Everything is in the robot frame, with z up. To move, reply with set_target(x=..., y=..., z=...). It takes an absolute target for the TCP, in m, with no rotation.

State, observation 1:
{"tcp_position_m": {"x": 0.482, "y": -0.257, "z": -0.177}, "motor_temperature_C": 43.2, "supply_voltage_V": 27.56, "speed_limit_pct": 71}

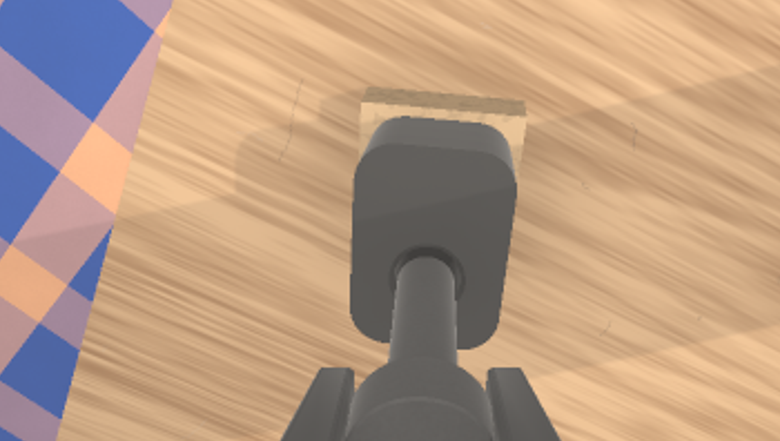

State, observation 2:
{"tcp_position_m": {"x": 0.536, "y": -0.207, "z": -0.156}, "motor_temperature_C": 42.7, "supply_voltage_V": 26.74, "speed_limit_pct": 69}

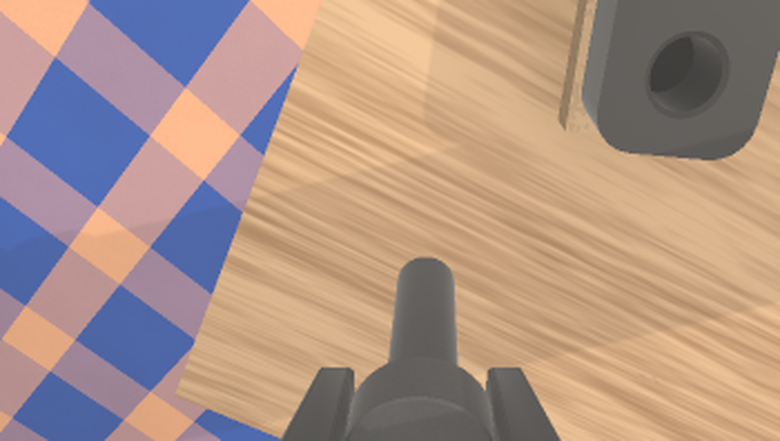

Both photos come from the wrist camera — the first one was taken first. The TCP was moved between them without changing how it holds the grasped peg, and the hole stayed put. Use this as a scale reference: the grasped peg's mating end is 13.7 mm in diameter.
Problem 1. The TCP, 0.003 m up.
set_target(x=0.536, y=-0.207, z=-0.153)
